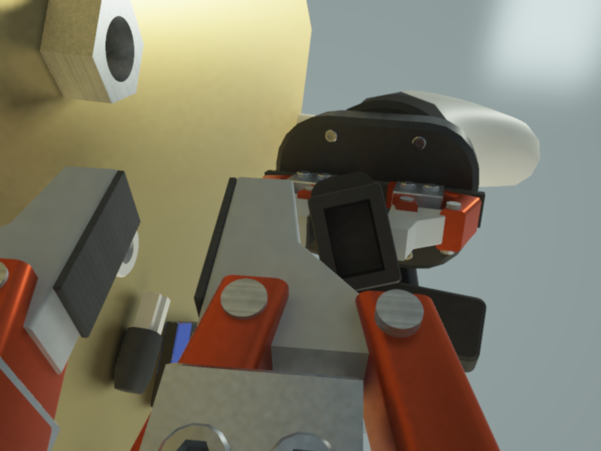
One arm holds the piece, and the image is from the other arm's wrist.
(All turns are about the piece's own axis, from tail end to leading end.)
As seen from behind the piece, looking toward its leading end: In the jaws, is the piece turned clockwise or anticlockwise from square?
clockwise
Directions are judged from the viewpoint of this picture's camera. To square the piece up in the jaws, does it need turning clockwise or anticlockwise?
clockwise
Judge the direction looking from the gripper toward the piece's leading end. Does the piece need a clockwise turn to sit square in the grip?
no
